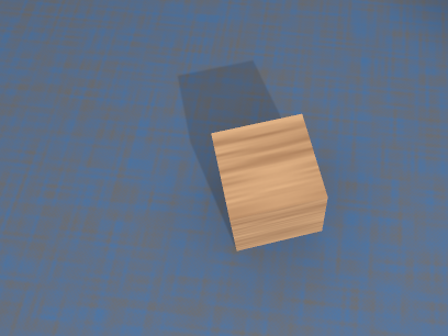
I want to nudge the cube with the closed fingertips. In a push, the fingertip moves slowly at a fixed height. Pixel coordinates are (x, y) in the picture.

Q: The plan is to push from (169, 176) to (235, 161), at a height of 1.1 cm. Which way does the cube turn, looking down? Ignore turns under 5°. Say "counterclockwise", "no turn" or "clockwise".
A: clockwise
